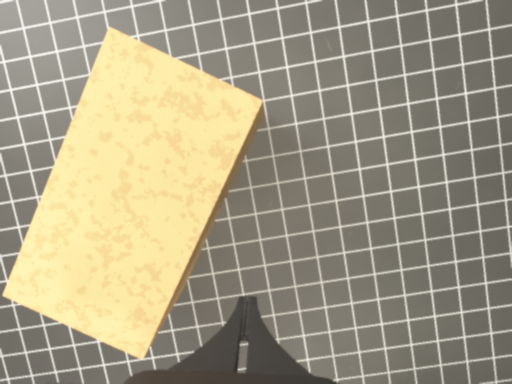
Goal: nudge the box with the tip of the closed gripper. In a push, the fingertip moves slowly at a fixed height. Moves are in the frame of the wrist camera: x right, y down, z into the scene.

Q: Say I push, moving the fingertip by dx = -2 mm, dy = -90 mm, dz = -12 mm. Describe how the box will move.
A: It slides, and turns counterclockwise by about 10° (seen from above).

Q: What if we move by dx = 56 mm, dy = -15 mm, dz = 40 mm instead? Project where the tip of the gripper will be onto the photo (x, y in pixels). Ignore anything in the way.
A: (350, 253)

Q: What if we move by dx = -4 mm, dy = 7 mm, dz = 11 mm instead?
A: (241, 307)

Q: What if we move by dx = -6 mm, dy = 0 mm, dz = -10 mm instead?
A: (233, 305)
